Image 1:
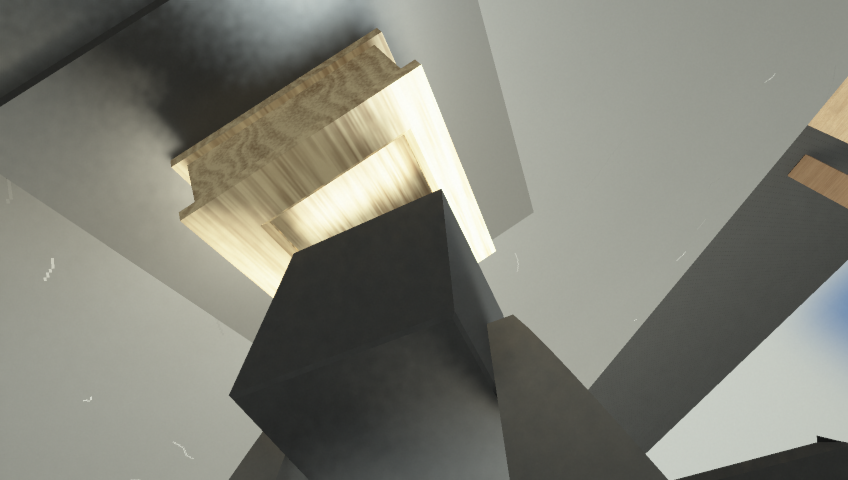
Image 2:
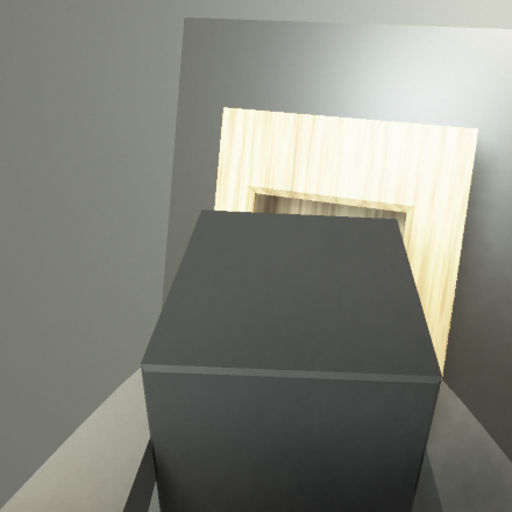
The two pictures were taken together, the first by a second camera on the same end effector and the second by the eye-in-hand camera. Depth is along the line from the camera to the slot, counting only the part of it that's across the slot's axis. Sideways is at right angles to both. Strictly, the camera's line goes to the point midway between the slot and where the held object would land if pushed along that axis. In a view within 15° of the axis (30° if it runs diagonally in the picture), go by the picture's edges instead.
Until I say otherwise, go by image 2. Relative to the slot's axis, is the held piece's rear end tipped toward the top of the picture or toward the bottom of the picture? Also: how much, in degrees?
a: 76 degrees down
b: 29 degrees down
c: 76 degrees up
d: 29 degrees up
b
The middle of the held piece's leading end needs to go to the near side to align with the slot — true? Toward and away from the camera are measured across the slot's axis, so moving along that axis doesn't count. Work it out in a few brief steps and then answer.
Image 2: leading end at (296, 292), slot at (317, 280)
Image 1: leading end at (402, 283), slot at (373, 229)
Let g be the gap along the axis, d the offset away from image 2's camera, and s the offset downward in image 2
s ≈ -0.2 mm
In image 2 it looks 5.8 mm out along the axis: 0.32 g + 0.95 d = 5.8
In image 1 it looks 16.9 mm out along the axis: 0.7 g - 0.48 d - 0.53 s = 16.9
Solving: g = 22.9 mm, d = -1.6 mm
=> no
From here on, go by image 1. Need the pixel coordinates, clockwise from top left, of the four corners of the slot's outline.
(270, 226), (406, 137), (453, 231), (346, 302)
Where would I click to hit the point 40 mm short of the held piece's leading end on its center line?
(396, 396)
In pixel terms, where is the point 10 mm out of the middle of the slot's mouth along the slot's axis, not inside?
(385, 249)
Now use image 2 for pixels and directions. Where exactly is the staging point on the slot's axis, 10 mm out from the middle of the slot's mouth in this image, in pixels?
(307, 287)
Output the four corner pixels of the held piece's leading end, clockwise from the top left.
(205, 211), (393, 220), (372, 361), (212, 355)
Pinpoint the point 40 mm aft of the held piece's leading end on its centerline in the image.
(289, 425)
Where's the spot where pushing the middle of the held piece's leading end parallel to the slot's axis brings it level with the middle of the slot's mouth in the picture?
(321, 277)
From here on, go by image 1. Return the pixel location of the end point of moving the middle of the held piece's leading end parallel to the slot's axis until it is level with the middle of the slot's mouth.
(371, 233)
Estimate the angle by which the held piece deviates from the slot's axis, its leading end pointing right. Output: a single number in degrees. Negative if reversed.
19
